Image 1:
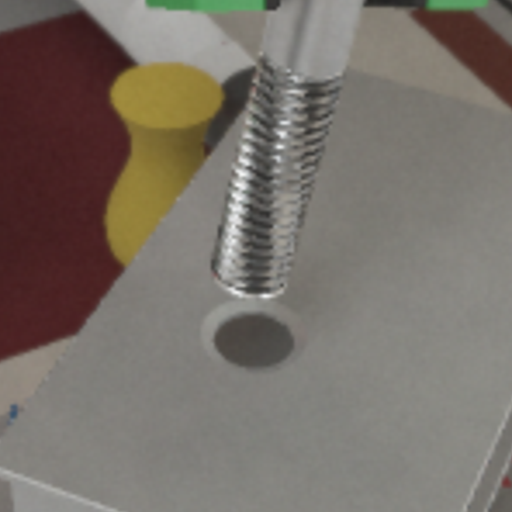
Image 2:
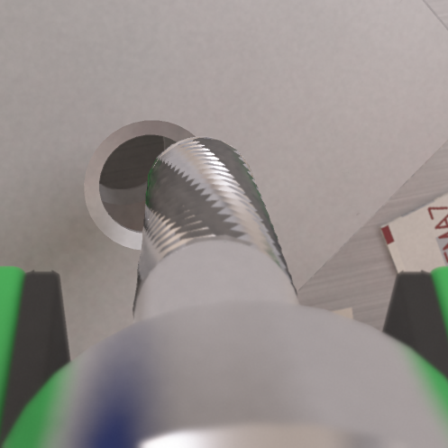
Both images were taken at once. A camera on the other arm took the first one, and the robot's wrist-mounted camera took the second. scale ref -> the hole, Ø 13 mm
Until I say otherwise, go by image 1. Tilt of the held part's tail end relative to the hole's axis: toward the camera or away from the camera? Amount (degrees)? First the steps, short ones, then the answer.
If it were straight, the held part would be seen about 48° from end-on
It's seen about 54° from end-on
Its tail end leans 54 - 48 = 6° away from the camera, so its tip points toward the camera
=> 6° away

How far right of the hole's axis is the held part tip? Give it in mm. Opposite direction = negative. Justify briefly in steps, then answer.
Tip at [248, 276], hole at [254, 334]
Gap along the axis ≈ 16.2 mm
Pushed straight in, it lands at [245, 354]
Its miss has a component of 8.1 px left
Scale that way ≈ 6.37 px/mm
Offset = 8.1 / 6.37 = 1.3 mm
=> -1.3

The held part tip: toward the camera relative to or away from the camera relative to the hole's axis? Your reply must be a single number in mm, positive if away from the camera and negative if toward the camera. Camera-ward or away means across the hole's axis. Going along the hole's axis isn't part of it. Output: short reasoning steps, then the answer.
Image 1: tip at [248, 276], hole at [254, 334]
Image 2: tip at [200, 187], hole at [150, 186]
Let g be the gap along the axis, d the offset away from image 1's camera, and s the offset to the right in image 1
s ≈ -1.3 mm
In image 1 it looks 8.5 mm out along the axis: 0.72 g + 0.7 d = 8.5
In image 2 it looks 4.4 mm across the axis (right is positive): -0.85 d - 0.52 s = 4.4
Solving: g = 16.1 mm, d = -4.4 mm
=> -4.4

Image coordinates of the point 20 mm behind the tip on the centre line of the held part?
[276, 164]

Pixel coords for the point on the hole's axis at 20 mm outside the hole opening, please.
[258, 238]

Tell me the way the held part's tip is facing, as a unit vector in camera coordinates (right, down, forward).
[-0.21, 0.71, 0.67]

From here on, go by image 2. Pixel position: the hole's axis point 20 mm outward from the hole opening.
[181, 228]

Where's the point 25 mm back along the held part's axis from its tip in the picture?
[209, 261]

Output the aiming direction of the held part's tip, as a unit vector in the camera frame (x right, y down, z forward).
[0.00, -0.27, 0.96]

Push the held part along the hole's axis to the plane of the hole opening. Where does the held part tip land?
[173, 158]

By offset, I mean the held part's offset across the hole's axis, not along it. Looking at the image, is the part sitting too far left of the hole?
No

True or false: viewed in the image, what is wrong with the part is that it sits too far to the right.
True
